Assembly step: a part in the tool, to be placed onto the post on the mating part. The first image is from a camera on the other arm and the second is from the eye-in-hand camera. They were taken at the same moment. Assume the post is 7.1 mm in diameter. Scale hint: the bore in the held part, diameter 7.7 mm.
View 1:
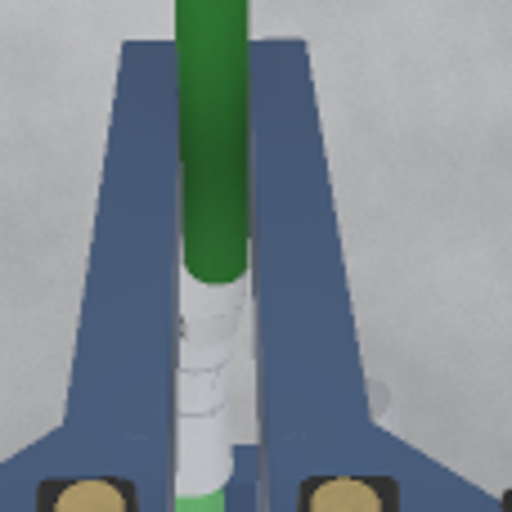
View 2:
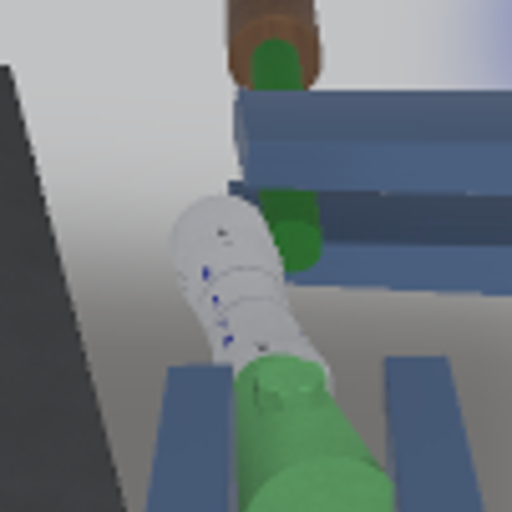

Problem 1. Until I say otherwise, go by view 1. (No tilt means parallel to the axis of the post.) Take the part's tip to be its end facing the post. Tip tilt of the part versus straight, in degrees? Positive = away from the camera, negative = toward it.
+8°
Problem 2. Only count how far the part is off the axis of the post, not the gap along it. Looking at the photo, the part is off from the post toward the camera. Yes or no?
No
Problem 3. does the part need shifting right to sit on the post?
yes
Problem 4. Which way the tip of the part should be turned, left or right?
It should be turned to the left.
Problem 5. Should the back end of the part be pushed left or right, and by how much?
Right, 4°
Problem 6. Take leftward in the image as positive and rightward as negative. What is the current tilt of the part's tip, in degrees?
-4°
